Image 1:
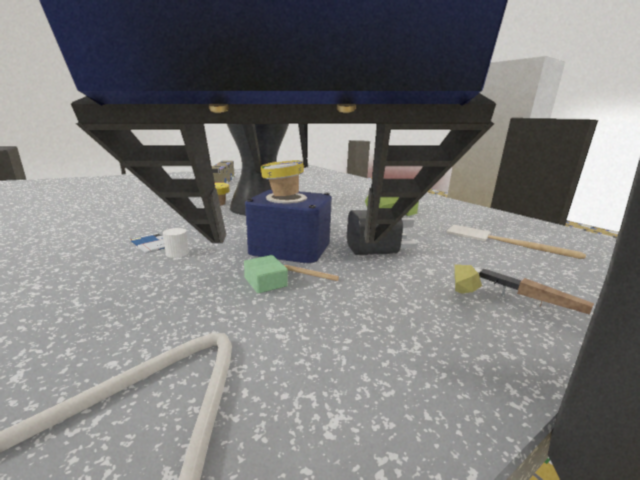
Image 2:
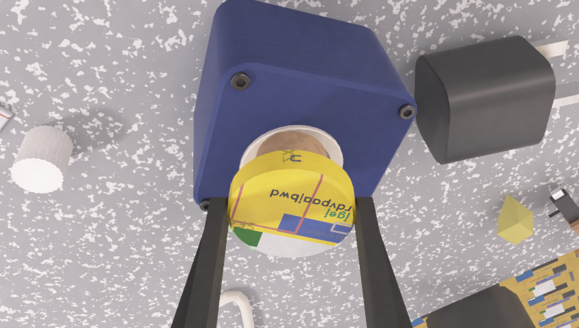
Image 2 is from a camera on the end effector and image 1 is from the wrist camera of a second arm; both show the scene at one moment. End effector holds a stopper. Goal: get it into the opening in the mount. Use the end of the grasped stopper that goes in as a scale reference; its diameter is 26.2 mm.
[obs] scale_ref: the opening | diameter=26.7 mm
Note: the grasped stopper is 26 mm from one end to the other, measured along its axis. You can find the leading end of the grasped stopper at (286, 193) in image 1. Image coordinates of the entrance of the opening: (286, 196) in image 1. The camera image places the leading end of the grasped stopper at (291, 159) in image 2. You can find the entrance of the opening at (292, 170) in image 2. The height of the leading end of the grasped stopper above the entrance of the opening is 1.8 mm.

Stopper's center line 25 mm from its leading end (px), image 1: (282, 164)
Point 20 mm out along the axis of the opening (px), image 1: (286, 173)
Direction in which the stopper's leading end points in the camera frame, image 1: [0.11, 0.93, 0.36]
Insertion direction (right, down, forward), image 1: [-0.04, 0.94, 0.35]
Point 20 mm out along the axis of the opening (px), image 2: (302, 214)
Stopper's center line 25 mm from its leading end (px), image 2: (291, 216)
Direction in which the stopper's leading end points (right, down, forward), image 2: [0.00, -0.67, 0.74]
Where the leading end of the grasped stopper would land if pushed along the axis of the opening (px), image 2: (290, 155)
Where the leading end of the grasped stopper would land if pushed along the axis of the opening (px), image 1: (286, 195)
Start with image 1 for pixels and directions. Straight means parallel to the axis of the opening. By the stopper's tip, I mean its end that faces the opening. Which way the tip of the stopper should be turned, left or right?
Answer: It should be turned to the left.
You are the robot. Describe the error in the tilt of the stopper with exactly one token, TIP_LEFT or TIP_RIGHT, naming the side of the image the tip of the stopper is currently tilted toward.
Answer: TIP_RIGHT
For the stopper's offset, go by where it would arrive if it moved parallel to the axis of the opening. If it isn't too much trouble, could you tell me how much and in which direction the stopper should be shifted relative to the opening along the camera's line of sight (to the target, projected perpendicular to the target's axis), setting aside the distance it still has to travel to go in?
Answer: 6.5 mm toward the camera
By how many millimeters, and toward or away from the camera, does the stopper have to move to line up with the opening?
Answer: 6.5 mm toward the camera.
